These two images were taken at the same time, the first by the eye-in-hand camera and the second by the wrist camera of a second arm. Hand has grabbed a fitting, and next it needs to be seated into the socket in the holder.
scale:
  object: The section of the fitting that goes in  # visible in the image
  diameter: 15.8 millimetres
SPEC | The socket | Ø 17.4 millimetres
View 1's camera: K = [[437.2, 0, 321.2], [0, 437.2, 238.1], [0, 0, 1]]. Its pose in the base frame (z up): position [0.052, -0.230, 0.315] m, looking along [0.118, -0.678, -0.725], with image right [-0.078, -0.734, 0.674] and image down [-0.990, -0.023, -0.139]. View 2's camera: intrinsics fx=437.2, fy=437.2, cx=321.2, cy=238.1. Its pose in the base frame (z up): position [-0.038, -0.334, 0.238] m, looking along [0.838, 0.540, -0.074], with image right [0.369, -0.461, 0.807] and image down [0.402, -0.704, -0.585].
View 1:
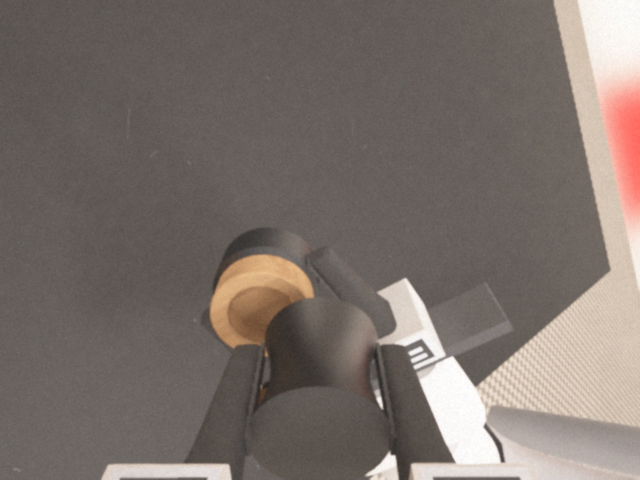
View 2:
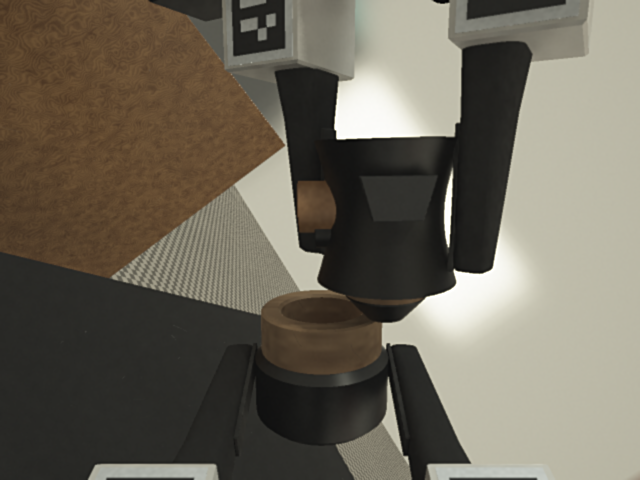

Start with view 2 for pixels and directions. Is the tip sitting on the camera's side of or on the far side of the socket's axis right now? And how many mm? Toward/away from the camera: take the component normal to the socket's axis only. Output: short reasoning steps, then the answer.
View 2: tip at (385, 316), socket at (321, 307)
View 1: tip at (321, 322), socket at (261, 317)
Let g be the gap along the axis, d the offset away from view 2's camera, and s the offset to the right in view 2
s ≈ 13.0 mm
In view 2 it looks -1.7 mm out along the axis: 0.94 g + 0.33 d - 0.02 s = -1.7
In view 1 it looks -1.3 mm out along the axis: 0.61 g - 0.61 d - 0.51 s = -1.3
Solving: g = 1.1 mm, d = -7.6 mm
So: Camera's side, 7.6 mm
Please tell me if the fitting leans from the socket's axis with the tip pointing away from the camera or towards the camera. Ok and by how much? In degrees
0°
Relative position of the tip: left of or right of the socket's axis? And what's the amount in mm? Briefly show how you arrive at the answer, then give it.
Tip at (385, 316), socket at (321, 307)
Gap along the axis ≈ 1.2 mm
Pushed straight in, it lands at (384, 321)
Its miss has a component of 63.3 px right
Scale that way ≈ 4.89 px/mm
Offset = 63.3 / 4.89 = 12.9 mm
So: Right, 12.9 mm
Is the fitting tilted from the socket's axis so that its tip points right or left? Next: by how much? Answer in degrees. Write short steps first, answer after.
Tip at (385, 316)
30 mm back along its center line: (386, 159)
If it were straight, that would be at (389, 159)
The difference has a component of 3.1 px left
At about 5.53 px/mm, that's 3.1 / 5.53 = 0.6 mm
Its tail end leans asin(0.6 / 30) = 1° that way, so its tip points right
So: Right, 1°
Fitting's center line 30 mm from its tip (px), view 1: (319, 423)
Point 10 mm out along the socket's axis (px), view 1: (256, 343)
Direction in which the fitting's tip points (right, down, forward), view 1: [0.01, -0.46, 0.89]
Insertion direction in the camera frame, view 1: [0.00, -0.45, 0.89]
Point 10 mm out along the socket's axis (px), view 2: (321, 261)
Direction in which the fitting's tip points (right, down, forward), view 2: [0.02, 0.98, 0.19]
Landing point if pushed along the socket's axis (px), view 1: (321, 319)
